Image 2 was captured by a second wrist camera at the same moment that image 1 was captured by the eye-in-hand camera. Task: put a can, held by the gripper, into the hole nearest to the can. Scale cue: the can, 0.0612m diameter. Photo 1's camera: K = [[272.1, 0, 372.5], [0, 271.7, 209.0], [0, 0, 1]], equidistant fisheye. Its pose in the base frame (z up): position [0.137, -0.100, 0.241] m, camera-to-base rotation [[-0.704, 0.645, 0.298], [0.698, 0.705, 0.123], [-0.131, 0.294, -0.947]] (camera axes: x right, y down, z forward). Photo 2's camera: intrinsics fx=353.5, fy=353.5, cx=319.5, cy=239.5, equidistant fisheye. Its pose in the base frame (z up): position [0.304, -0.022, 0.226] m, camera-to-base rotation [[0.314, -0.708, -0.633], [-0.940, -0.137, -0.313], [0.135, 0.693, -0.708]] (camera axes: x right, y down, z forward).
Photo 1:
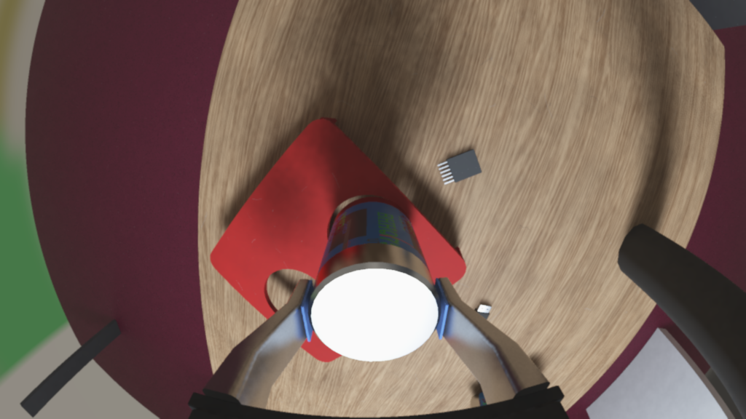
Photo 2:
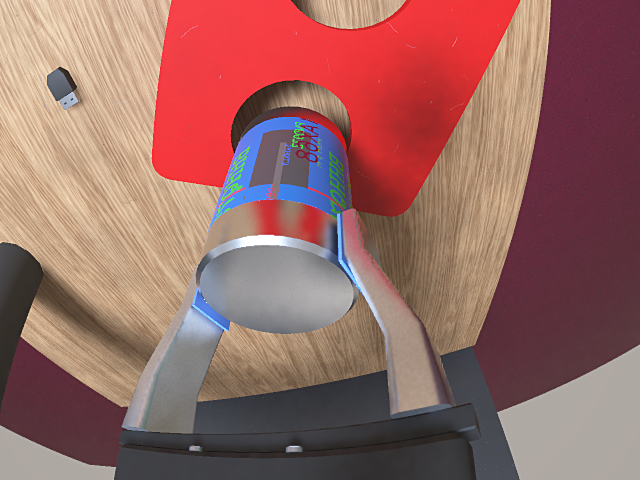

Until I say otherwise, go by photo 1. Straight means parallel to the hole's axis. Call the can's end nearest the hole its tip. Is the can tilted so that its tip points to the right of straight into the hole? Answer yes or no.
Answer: no
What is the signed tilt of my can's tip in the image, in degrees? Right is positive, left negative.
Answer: -8°
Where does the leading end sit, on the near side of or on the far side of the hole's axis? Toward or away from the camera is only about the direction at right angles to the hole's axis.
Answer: near side
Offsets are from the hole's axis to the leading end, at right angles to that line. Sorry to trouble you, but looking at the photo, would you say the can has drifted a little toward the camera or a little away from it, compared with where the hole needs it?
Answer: toward
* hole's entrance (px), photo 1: (369, 237)
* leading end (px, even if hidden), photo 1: (372, 234)
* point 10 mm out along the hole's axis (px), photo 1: (367, 242)
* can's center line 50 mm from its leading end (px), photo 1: (373, 269)
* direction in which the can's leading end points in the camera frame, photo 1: [-0.01, -0.33, 0.94]
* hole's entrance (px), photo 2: (291, 137)
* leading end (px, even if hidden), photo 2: (292, 153)
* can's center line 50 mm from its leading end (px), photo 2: (285, 213)
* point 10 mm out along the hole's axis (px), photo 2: (293, 146)
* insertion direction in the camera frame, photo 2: [-0.14, -0.69, 0.71]
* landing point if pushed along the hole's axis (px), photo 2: (291, 147)
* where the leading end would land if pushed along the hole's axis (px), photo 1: (373, 231)
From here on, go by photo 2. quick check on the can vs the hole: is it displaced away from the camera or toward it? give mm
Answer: away from the camera, 6.5 mm
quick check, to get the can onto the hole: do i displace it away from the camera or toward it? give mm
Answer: toward the camera, 6.5 mm
